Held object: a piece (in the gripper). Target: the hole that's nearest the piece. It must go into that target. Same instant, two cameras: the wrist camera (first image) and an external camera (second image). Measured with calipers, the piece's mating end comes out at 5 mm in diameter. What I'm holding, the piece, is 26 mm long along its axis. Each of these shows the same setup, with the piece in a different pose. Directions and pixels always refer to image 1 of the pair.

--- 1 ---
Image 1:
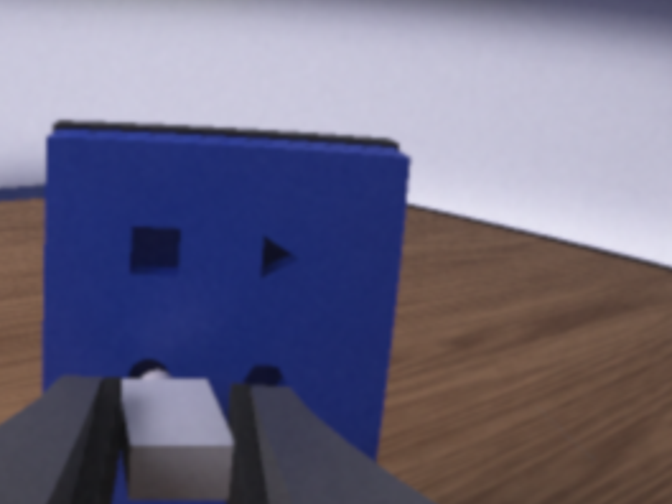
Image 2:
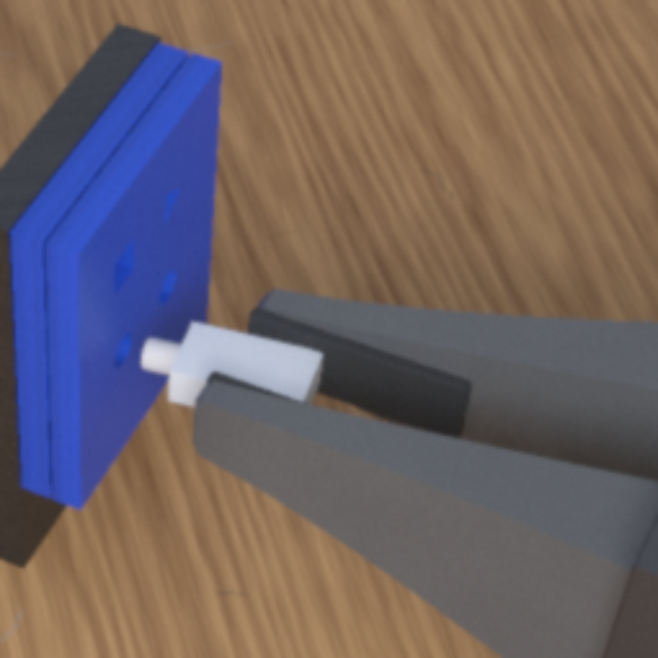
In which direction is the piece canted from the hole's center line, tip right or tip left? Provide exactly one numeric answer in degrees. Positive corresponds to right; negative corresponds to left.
-8

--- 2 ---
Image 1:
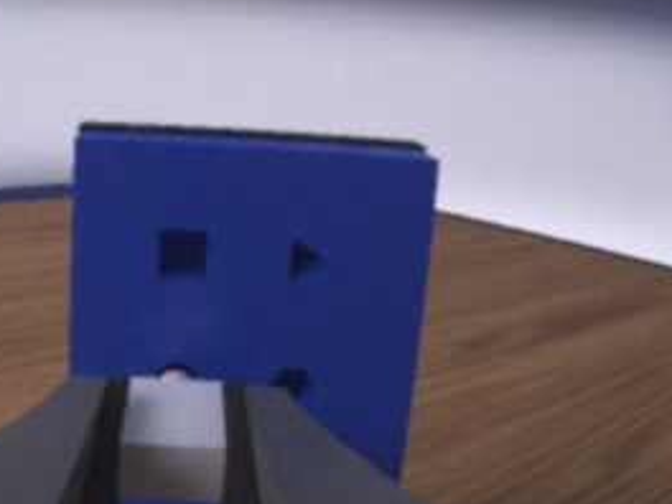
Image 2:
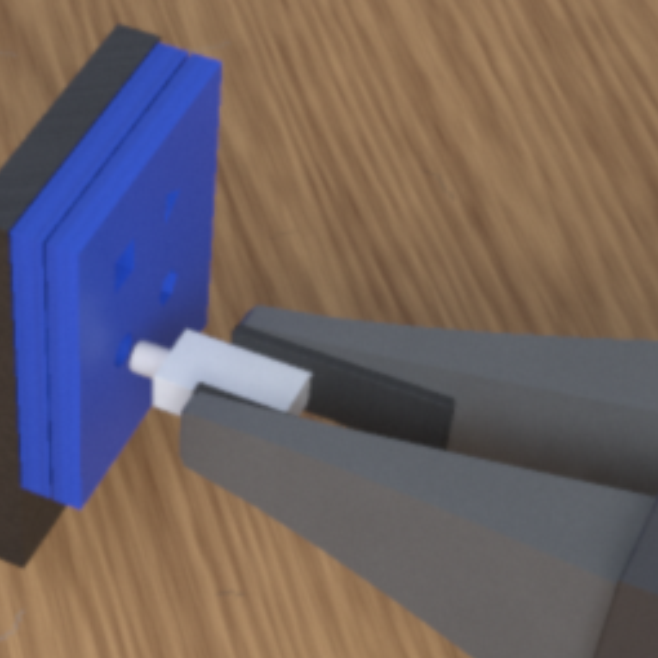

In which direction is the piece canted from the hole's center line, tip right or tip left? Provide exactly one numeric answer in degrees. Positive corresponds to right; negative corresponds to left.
0

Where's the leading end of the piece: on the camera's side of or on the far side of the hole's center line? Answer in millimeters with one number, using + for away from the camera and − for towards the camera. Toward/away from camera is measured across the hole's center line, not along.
0.0
